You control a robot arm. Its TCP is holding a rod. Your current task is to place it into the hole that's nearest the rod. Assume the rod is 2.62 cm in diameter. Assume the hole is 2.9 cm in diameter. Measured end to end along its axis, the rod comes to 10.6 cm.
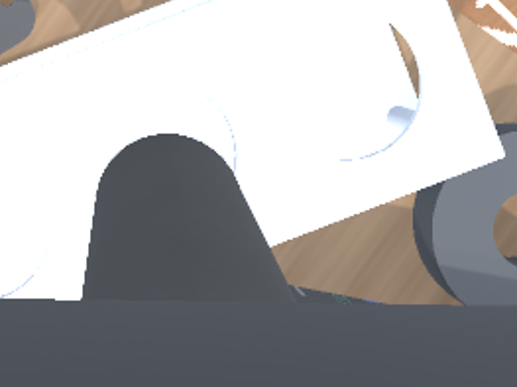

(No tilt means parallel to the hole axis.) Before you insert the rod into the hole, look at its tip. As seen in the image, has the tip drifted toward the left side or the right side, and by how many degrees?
The right side, 6 degrees
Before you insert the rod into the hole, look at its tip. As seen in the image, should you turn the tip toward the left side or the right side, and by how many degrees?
The left side, 6 degrees
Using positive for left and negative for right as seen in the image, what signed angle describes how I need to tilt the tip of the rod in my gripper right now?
6°
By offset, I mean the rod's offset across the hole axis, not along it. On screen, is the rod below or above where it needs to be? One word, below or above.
below
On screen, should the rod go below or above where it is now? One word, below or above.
above
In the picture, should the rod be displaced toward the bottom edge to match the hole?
No
